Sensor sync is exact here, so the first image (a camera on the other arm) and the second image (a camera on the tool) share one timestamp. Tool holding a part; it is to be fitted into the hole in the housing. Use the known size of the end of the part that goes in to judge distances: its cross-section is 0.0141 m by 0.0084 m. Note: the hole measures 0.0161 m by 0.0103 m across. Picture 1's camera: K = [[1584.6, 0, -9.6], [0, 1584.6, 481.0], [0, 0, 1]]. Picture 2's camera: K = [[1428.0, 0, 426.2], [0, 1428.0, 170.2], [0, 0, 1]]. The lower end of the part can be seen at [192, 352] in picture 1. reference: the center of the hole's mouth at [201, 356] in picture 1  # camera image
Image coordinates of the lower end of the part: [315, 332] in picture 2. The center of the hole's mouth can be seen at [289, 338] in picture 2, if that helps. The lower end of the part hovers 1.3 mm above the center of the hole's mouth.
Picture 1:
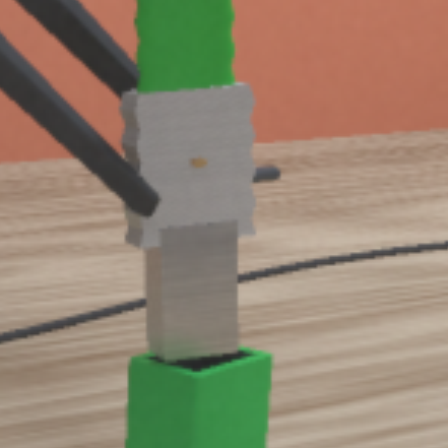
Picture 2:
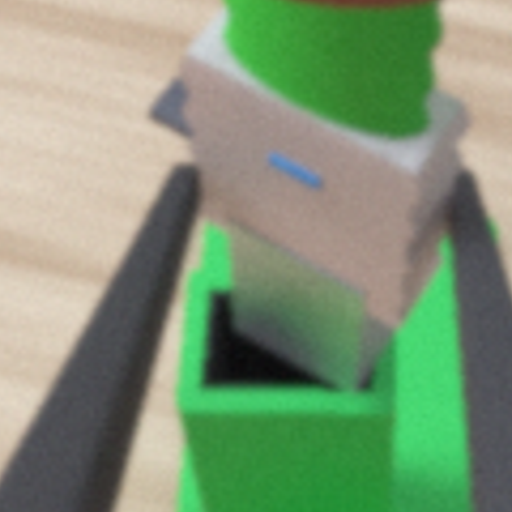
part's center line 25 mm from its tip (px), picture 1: [189, 212]
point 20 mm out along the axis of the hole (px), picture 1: [207, 246]
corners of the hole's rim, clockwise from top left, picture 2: [215, 293], [368, 295], [366, 385], [207, 382]
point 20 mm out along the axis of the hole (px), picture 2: [280, 236]
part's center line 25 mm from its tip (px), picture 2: [320, 213]
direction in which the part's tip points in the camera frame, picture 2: [-0.08, 0.51, 0.86]
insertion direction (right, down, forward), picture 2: [-0.04, 0.57, 0.82]
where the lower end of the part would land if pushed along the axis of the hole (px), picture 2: [316, 338]
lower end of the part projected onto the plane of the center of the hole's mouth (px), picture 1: [192, 359]
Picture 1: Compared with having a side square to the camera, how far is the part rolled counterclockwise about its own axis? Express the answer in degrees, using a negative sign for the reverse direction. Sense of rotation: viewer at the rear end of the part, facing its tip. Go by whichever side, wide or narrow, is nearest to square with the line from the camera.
21.5
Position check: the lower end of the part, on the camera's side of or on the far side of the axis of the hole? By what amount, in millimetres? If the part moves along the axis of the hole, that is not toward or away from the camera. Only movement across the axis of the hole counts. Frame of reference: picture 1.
2 mm to the camera's side
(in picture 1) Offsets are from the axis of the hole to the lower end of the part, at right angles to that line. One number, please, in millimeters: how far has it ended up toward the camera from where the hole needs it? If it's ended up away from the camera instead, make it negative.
+2 mm
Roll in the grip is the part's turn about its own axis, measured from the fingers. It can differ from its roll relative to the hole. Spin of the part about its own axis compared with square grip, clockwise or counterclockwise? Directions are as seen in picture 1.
clockwise
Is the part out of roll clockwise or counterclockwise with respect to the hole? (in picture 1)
clockwise
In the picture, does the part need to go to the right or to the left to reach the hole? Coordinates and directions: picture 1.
It needs to go to the right.
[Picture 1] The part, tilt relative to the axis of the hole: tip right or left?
right
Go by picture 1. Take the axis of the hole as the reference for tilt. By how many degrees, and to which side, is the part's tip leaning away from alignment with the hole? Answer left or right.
4.4 degrees, right
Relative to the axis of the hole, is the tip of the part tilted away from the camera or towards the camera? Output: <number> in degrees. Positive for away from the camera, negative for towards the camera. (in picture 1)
-0.2
